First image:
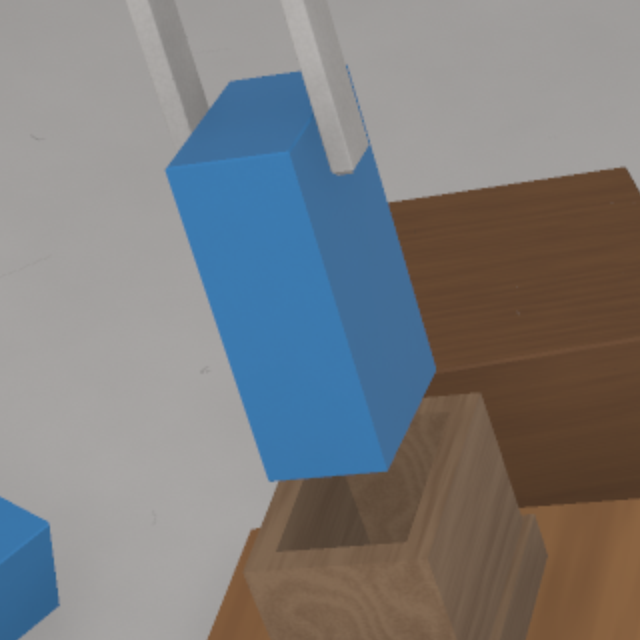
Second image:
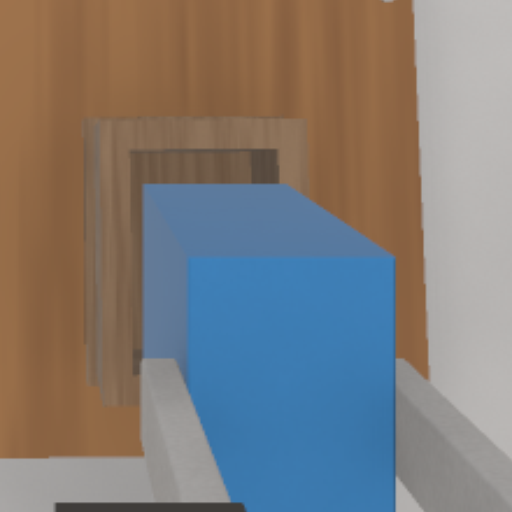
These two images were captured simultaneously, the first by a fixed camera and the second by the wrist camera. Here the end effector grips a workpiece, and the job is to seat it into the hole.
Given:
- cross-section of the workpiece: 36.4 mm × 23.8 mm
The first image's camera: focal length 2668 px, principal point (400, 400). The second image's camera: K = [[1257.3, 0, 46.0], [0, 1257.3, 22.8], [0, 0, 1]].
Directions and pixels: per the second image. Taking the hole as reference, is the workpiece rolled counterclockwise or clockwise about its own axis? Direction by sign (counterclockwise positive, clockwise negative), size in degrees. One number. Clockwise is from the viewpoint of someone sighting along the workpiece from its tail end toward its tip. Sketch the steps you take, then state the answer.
Across its tip, its midline runs from (143, 293) to (286, 293)
Matched to the hole, that would run from (143, 293) to (286, 292)
So it's rolled about 0°
So: 0

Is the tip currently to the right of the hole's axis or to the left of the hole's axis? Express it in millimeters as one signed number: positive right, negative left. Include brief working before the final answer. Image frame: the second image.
Tip at (214, 293), hole at (206, 260)
Gap along the axis ≈ 9.7 mm
Pushed straight in, it lands at (207, 287)
Its miss has a component of 1.1 px right
Scale that way ≈ 5.74 px/mm
Offset = 1.1 / 5.74 = 0.2 mm
So: 0.2

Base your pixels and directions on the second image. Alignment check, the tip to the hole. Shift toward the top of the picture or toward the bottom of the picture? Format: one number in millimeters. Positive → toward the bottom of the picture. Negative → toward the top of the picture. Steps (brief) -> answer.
Tip at (214, 293), hole at (206, 260)
Gap along the axis ≈ 9.7 mm
Pushed straight in, it lands at (207, 287)
Its miss has a component of 27.0 px toward the bottom of the picture
Scale that way ≈ 5.83 px/mm
Offset = 27.0 / 5.83 = 4.6 mm
So: -4.6

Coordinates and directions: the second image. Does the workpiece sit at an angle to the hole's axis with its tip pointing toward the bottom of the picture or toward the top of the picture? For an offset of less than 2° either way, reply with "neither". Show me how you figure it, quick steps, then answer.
Tip at (214, 293)
50 mm back along its center line: (267, 377)
If it were straight, that would be at (263, 330)
The difference has a component of 48.0 px toward the bottom of the picture
At about 8.08 px/mm, that's 48.0 / 8.08 = 5.9 mm
Its tail end leans asin(5.9 / 50) = 7° that way, so its tip points toward the top of the picture
So: up
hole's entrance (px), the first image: (364, 480)
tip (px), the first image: (354, 425)
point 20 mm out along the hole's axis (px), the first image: (334, 398)
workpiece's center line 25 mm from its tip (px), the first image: (319, 312)
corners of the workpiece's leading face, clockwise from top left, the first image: (324, 382), (436, 371), (388, 472), (269, 482)
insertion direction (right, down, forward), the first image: [0.28, 0.78, 0.56]
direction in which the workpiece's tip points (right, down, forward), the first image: [0.26, 0.85, 0.46]
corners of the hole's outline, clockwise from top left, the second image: (129, 149), (278, 148), (284, 374), (133, 375)
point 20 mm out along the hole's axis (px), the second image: (221, 269)
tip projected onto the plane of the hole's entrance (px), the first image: (369, 465)

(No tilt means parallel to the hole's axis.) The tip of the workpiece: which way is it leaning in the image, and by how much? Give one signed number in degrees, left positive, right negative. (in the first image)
3°

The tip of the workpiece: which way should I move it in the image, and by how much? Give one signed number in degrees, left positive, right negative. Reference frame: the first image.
-3°

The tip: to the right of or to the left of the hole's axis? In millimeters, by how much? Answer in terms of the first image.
1.9 mm right

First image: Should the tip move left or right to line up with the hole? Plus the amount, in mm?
1.9 mm left
